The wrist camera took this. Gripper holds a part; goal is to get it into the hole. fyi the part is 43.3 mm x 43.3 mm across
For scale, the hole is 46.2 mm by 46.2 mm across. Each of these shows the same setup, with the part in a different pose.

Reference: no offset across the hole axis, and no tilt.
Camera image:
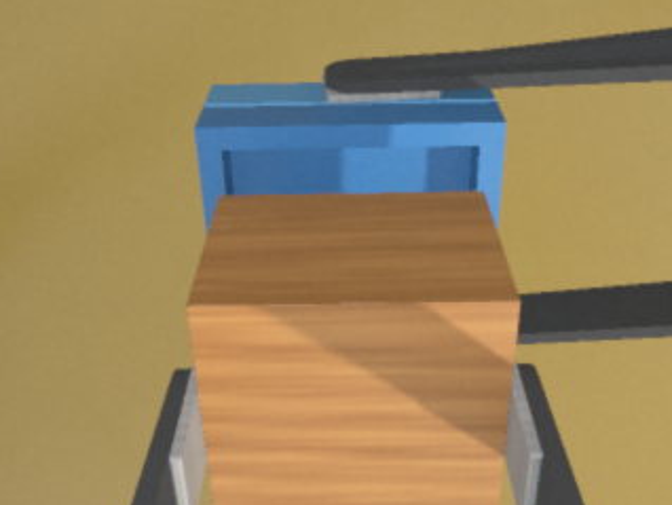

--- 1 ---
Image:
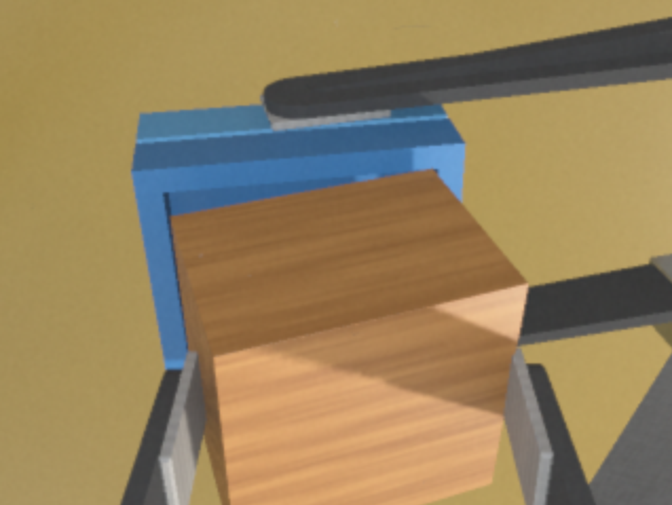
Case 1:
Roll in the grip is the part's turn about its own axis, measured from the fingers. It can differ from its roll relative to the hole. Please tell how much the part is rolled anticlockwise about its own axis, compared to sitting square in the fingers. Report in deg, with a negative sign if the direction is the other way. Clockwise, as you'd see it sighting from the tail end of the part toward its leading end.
-2

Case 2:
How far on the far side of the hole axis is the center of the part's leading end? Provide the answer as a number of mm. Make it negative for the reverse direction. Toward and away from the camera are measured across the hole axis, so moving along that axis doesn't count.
-3.4

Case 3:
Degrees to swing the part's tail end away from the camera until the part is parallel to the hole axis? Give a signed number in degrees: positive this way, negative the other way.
-5
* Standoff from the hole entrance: 5.5 mm

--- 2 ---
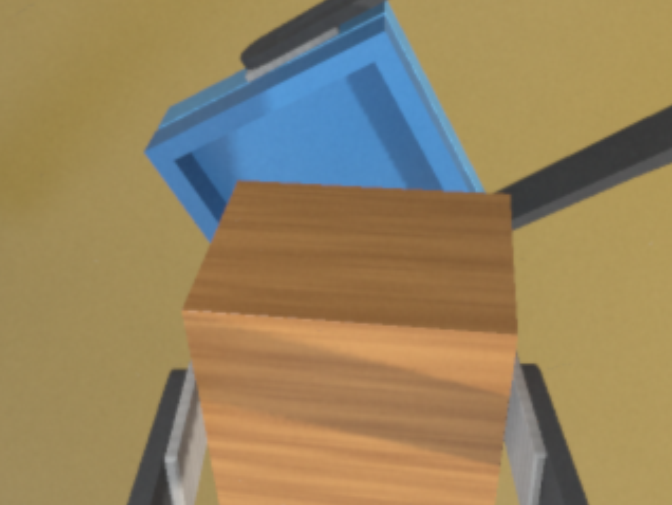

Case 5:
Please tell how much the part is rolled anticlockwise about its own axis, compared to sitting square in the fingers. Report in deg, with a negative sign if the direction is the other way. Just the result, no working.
0

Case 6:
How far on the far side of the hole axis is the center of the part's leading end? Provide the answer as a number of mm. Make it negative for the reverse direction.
-1.8

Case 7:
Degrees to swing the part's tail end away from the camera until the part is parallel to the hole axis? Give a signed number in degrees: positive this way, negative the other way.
-5
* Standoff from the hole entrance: 31.4 mm

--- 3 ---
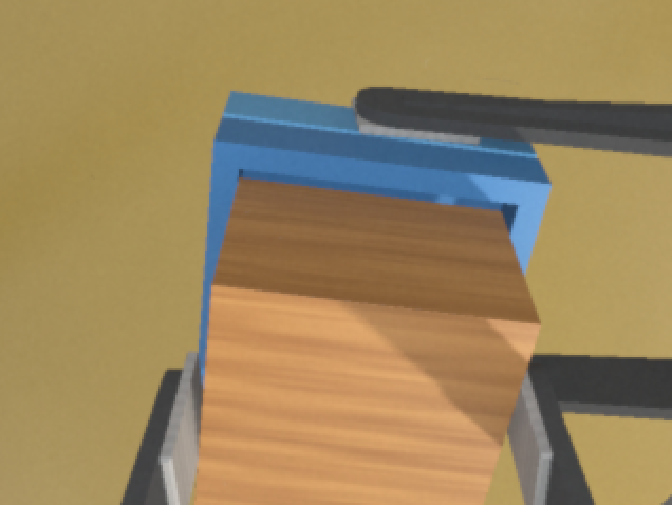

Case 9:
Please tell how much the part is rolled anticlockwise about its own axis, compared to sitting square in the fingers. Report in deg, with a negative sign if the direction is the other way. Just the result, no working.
-9

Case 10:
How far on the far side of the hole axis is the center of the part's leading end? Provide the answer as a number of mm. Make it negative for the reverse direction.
-0.2

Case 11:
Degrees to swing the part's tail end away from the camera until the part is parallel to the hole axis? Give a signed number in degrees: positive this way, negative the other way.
0
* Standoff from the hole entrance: 0.2 mm

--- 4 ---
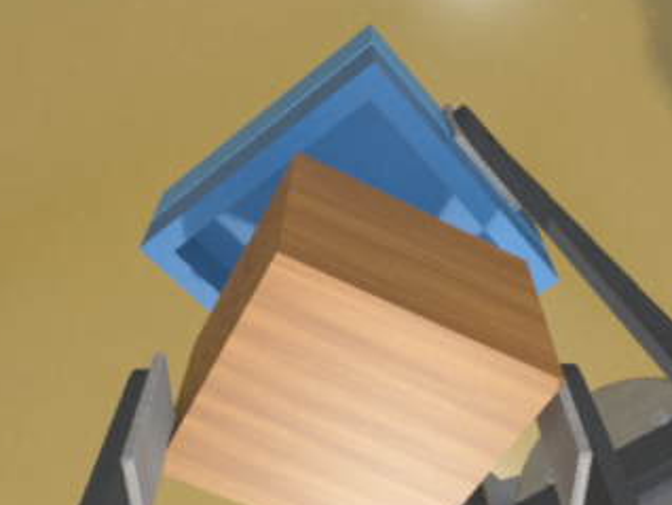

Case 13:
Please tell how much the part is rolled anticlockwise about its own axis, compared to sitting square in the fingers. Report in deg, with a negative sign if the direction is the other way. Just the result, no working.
-28

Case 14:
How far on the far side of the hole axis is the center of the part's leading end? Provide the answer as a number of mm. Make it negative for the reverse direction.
2.6

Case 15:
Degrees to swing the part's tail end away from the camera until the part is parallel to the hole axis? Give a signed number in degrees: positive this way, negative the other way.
0
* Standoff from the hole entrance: 8.4 mm

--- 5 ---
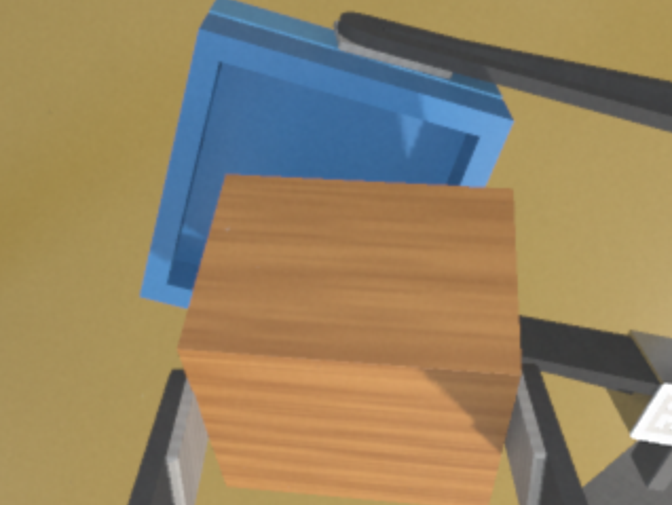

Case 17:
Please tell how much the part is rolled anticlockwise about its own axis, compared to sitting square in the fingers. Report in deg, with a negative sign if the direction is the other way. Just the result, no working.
1

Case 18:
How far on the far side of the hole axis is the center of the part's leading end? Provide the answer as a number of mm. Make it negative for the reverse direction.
3.4

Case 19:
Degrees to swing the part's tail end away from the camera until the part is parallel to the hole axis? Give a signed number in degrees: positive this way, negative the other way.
-20
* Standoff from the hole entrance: 12.7 mm
